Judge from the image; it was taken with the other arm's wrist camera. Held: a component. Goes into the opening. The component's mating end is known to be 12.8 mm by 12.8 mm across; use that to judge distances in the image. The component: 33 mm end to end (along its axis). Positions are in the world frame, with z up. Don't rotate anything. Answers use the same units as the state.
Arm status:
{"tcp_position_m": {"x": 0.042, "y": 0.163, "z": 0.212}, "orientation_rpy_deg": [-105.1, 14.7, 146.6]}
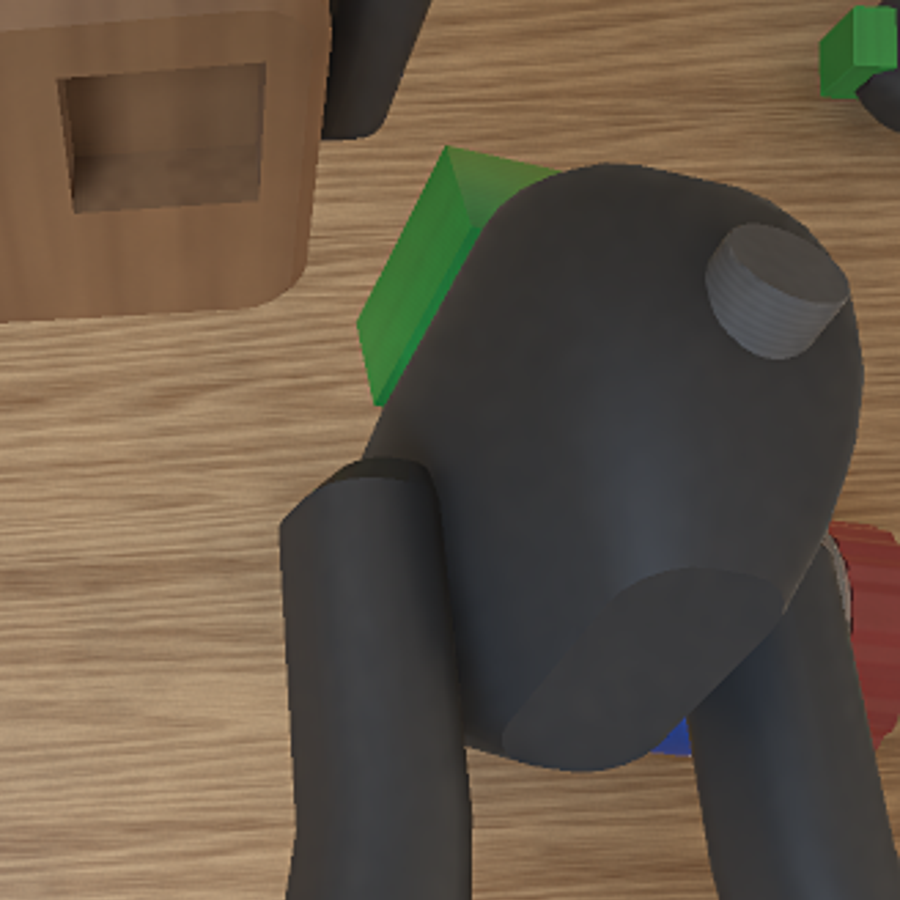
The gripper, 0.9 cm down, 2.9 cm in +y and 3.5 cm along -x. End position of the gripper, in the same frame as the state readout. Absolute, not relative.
{"x": 0.007, "y": 0.192, "z": 0.203}
